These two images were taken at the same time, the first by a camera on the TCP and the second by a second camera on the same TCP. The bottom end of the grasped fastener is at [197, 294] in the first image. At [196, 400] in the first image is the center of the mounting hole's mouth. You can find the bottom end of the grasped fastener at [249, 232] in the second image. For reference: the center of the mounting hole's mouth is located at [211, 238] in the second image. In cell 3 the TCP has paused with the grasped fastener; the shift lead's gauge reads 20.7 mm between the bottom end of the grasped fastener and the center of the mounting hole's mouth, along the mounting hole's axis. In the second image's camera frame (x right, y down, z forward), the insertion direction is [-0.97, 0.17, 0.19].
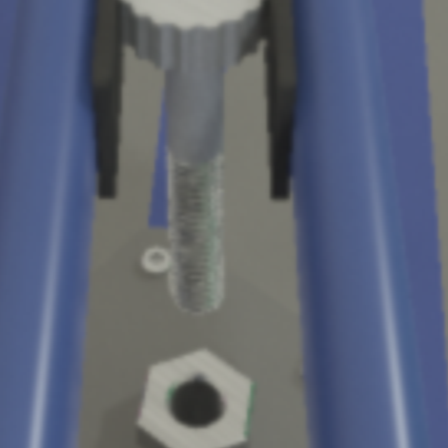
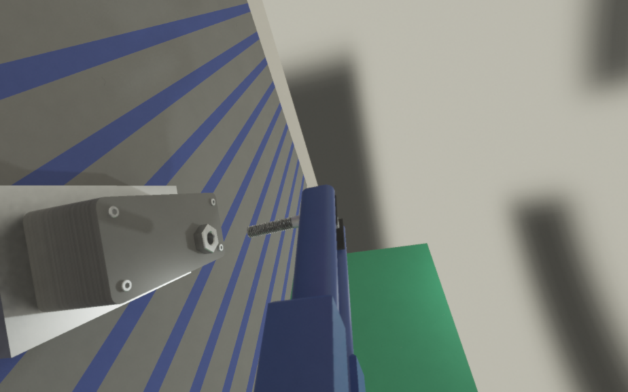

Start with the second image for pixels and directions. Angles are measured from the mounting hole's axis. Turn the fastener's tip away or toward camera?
away
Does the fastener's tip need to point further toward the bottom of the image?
No
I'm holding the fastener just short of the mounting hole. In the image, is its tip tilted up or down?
Down
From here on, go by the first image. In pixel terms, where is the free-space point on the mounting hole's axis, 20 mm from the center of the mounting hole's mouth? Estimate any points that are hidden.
[197, 299]
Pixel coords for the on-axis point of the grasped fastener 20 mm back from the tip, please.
[195, 163]
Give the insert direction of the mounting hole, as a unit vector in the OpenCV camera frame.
[0.02, 0.76, 0.65]
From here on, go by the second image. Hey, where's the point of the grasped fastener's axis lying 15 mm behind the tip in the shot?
[277, 225]
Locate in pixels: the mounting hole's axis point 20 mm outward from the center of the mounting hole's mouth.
[247, 232]
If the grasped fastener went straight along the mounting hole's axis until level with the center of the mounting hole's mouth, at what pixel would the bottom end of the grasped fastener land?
[211, 238]
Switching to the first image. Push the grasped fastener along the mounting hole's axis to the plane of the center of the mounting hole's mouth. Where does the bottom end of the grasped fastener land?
[196, 399]
